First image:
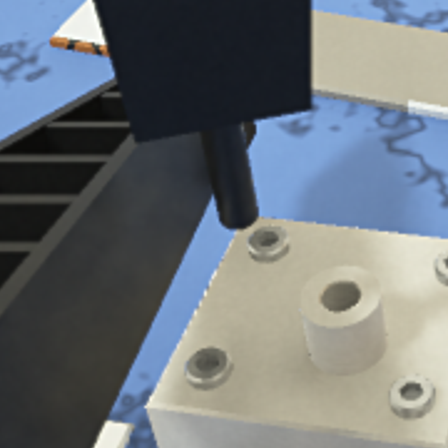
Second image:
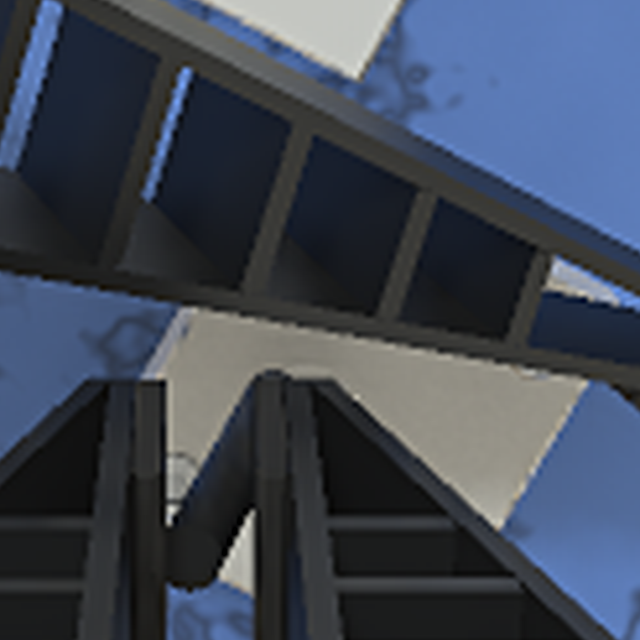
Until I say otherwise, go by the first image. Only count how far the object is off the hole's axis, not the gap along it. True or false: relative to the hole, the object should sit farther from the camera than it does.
True
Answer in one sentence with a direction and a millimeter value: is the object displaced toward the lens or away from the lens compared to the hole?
It is displaced 3.3 mm toward the lens.
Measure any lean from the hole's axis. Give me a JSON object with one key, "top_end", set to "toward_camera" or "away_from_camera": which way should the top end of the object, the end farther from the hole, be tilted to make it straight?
{"top_end": "away_from_camera"}
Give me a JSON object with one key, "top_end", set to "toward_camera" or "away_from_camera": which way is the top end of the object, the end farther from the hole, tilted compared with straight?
{"top_end": "toward_camera"}
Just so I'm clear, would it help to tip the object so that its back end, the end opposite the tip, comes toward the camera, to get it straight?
No
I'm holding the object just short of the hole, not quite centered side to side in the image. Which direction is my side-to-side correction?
Rightward.
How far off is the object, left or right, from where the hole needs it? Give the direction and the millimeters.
8.8 mm left
